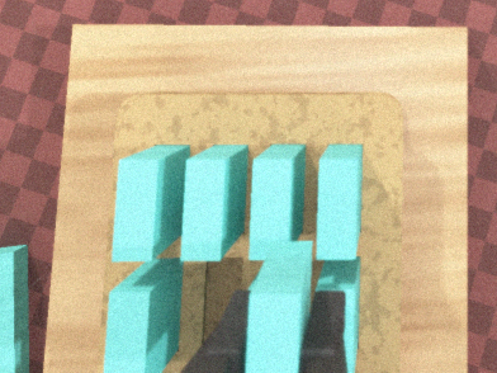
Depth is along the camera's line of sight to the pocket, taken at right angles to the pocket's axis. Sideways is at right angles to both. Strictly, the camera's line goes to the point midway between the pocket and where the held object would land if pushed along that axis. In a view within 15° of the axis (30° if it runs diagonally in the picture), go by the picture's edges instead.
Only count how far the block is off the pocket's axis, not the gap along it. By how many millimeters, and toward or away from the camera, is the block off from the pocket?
19 mm toward the camera.
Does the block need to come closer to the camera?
No.
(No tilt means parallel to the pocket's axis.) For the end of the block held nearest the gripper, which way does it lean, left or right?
right
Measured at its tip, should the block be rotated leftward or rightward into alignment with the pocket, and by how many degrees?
Rightward, 2°
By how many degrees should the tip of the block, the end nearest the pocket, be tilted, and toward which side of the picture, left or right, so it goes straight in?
2° to the right
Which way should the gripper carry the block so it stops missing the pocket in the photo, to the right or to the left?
It should carry it to the left.
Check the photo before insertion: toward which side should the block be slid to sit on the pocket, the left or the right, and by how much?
The left, 13 mm
